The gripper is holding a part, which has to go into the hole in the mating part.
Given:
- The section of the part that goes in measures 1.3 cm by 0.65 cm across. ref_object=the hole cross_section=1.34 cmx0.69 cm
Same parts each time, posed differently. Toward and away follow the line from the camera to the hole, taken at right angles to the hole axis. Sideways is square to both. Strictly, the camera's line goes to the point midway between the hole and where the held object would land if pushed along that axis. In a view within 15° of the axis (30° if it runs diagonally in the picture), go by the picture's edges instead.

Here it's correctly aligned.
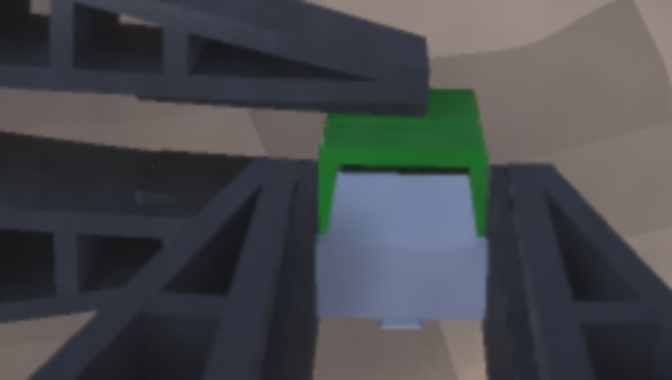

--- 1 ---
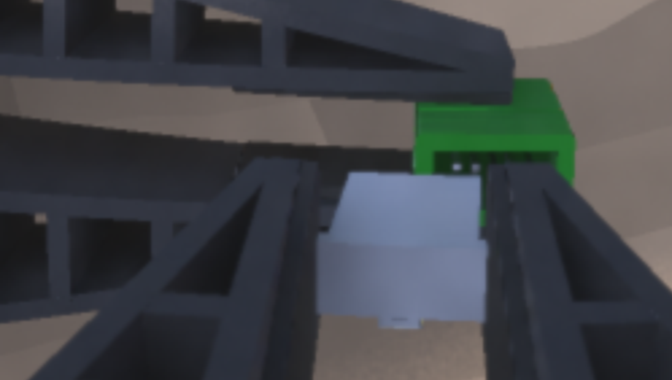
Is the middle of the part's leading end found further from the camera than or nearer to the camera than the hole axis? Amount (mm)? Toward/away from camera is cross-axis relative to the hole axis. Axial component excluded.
1.6 mm nearer

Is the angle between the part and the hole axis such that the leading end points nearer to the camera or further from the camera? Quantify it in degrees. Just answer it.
0°

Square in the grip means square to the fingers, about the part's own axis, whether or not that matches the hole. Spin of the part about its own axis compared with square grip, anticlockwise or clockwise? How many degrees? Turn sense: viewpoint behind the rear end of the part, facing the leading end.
0°

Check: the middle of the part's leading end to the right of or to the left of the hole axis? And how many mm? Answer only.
8.5 mm left
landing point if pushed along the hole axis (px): [414, 175]

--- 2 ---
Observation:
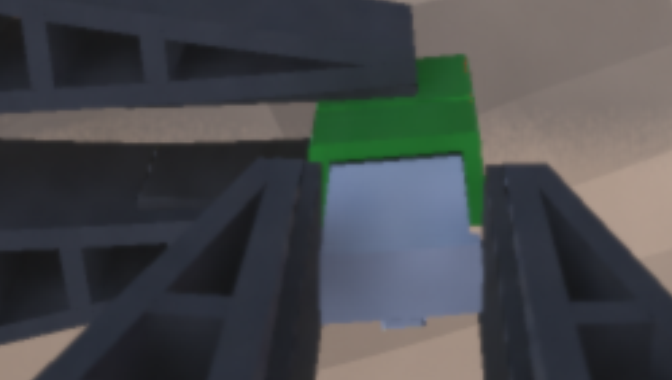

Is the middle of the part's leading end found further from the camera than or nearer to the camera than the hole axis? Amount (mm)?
0.2 mm further

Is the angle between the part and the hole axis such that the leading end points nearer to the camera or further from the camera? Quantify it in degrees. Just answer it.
0°

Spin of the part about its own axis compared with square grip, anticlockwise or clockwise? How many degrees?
6° anticlockwise

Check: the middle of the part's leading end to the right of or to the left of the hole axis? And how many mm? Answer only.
0.0 mm
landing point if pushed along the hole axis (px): [399, 188]

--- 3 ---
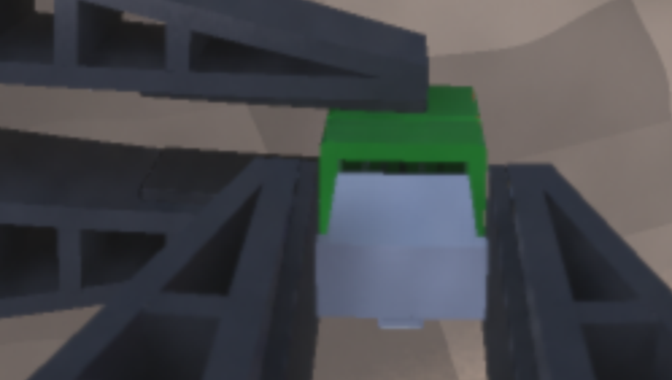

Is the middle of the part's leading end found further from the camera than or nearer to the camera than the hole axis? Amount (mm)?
0.0 mm

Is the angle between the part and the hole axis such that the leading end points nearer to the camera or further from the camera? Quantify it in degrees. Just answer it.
0°

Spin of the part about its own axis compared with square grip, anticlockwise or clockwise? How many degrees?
0°

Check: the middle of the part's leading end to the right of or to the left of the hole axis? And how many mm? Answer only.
0.0 mm
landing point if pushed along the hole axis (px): [402, 192]

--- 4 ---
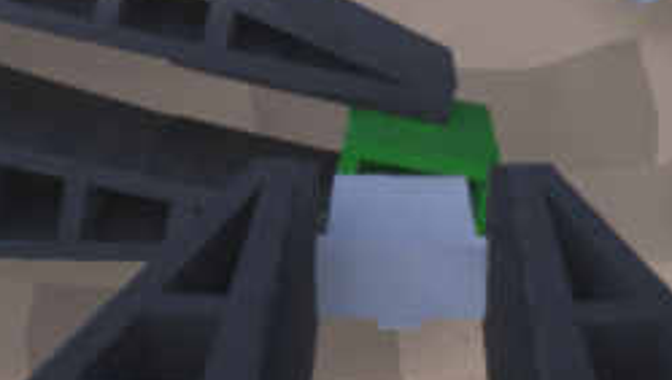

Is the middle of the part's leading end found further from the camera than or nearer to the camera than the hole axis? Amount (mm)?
1.8 mm nearer

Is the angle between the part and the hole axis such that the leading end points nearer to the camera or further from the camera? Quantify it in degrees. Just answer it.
1° further

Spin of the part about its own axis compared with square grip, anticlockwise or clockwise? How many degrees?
0°

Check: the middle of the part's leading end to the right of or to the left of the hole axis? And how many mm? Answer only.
1.6 mm left
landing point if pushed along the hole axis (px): [400, 183]

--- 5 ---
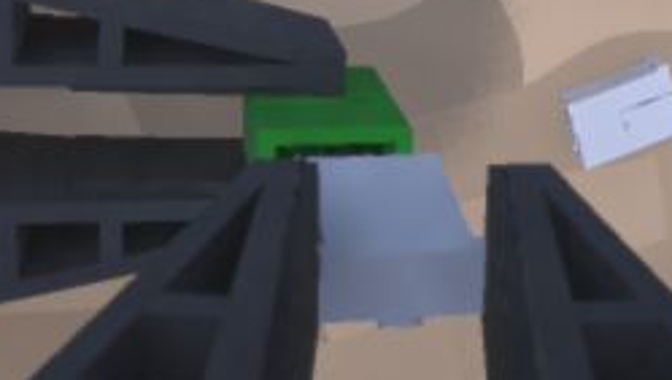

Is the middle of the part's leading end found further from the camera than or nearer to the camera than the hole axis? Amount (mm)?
2.8 mm nearer

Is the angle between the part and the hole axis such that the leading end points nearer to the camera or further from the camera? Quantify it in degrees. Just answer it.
5° nearer

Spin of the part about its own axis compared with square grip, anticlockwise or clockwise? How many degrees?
1° clockwise

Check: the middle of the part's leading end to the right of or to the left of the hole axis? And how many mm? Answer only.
2.9 mm right
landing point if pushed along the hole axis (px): [351, 141]

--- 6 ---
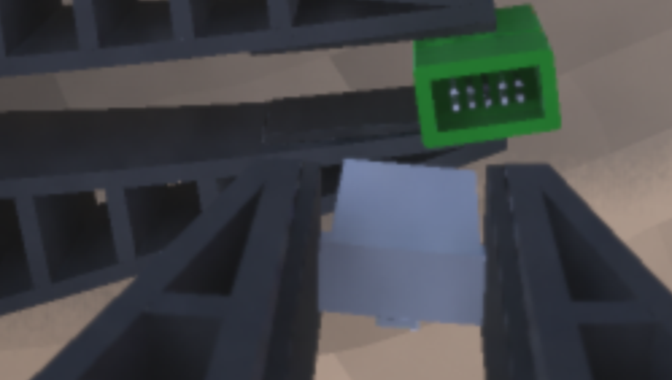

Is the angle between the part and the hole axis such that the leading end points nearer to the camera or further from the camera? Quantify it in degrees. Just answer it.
2° nearer

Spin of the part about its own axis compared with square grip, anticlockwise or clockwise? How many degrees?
4° clockwise

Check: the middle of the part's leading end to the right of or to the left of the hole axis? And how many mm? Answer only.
9.9 mm left
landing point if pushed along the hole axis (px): [406, 107]

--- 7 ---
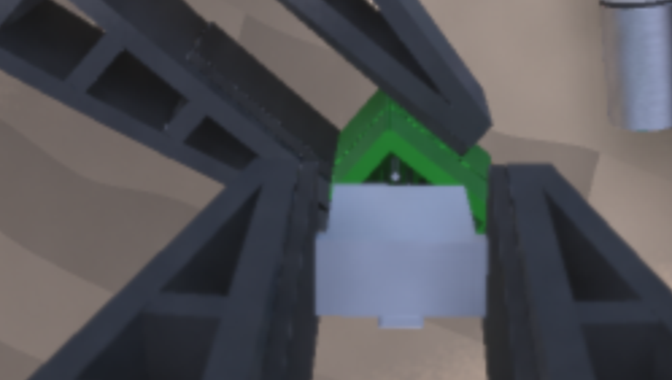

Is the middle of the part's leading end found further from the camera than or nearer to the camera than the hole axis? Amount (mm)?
3.6 mm nearer

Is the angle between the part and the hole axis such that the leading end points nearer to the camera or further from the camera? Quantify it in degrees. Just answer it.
4° further

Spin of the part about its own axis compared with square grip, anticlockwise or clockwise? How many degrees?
0°

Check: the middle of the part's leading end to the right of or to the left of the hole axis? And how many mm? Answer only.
2.0 mm left
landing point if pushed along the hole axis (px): [398, 179]
